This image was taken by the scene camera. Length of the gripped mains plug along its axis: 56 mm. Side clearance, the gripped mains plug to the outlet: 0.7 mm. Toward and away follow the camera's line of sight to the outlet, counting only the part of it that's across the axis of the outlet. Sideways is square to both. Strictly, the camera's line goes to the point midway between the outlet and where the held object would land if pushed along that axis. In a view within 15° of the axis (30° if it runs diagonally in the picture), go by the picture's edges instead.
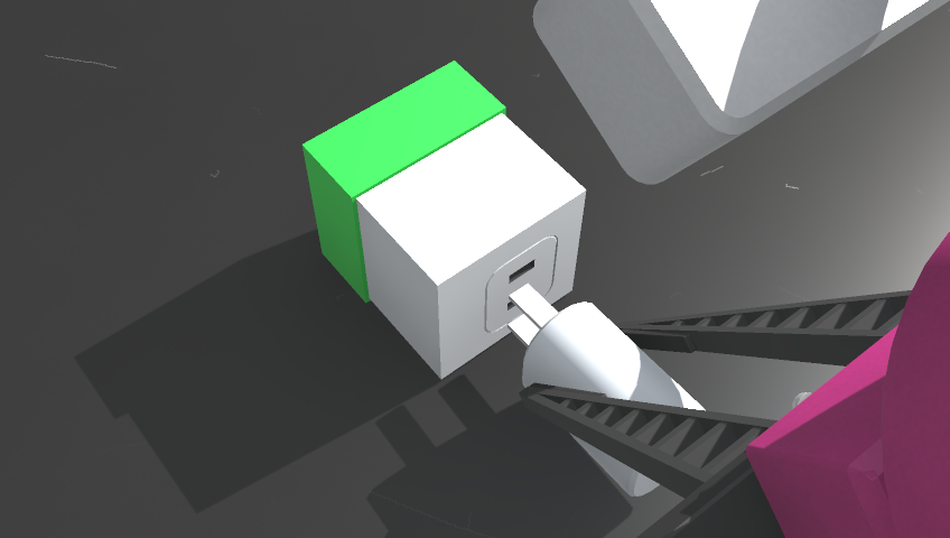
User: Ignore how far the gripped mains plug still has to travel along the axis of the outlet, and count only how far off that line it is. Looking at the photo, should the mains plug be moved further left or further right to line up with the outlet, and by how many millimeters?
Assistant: Further right, 4 mm
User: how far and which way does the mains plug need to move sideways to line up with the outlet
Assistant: 4 mm right
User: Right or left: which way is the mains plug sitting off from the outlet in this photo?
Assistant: left
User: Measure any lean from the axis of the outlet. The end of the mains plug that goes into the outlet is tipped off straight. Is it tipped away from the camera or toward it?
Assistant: away
